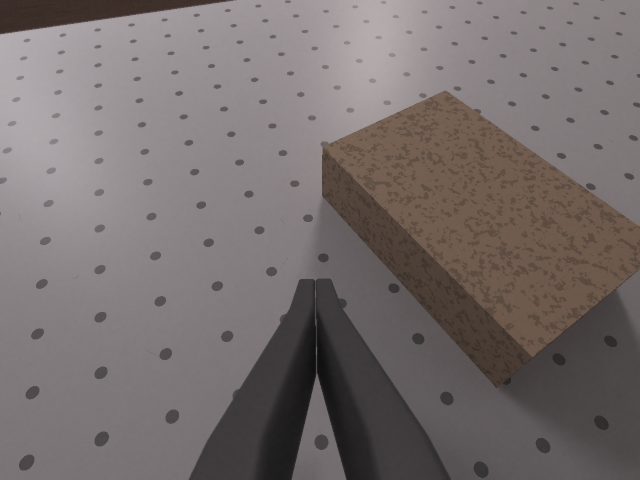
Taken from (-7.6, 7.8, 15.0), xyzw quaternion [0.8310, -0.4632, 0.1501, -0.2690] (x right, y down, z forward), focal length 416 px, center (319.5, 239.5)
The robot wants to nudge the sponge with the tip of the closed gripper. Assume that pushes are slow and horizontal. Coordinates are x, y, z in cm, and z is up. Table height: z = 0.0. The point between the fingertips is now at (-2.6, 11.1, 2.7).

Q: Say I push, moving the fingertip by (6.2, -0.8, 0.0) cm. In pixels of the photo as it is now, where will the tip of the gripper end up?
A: (416, 198)

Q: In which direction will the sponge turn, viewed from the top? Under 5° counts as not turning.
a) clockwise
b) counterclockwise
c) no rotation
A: a

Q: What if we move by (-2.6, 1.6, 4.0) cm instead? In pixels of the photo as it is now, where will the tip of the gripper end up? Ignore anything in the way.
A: (194, 286)

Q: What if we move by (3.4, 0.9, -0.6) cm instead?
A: (343, 237)
